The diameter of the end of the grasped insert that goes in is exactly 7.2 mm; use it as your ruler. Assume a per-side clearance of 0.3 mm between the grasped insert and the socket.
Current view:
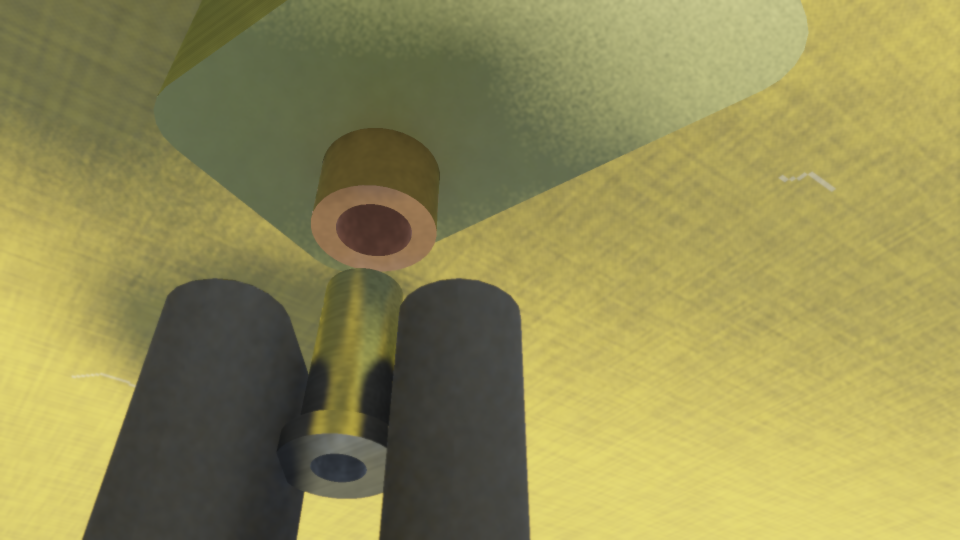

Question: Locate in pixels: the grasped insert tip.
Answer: (364, 295)
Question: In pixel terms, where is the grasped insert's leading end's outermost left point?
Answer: (326, 289)
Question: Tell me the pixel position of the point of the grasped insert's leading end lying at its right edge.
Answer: (403, 300)
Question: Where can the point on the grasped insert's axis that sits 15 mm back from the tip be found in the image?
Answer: (343, 434)
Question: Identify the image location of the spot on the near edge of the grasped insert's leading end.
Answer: (368, 268)
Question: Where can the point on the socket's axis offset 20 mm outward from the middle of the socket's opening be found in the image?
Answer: (351, 404)
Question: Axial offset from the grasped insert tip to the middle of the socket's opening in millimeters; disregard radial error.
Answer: 8.8 mm
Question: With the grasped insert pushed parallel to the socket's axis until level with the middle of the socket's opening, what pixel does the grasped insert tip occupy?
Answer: (373, 226)
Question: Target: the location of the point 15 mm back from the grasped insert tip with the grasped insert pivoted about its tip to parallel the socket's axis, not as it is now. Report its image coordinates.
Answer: (345, 442)
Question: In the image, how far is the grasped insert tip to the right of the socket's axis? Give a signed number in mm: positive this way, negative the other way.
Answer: -0.1
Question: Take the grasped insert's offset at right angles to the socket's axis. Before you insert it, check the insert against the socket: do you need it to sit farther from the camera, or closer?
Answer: Farther
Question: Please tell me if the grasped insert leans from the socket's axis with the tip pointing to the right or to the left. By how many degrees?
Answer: right, 1 degree
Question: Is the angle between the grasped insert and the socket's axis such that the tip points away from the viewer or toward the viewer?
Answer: away
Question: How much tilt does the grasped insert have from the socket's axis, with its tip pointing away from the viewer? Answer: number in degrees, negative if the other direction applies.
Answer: 4
